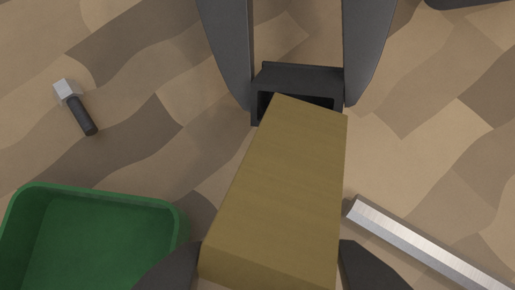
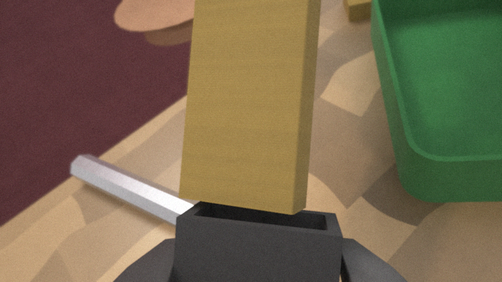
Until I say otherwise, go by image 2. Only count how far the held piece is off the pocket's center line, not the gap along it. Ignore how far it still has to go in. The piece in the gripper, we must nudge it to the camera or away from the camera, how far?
To the camera, 2.5 mm.

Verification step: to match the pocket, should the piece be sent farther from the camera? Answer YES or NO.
NO

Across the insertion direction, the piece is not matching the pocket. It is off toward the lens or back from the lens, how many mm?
Back from the lens, 2.5 mm.

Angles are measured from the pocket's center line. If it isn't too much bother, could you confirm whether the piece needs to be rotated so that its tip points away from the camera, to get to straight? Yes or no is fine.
Yes

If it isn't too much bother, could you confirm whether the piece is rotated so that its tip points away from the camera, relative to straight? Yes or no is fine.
No

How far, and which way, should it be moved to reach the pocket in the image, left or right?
5.9 mm right

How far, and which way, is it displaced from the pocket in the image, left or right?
5.9 mm left

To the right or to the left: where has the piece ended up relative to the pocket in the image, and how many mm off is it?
To the left, 5.9 mm
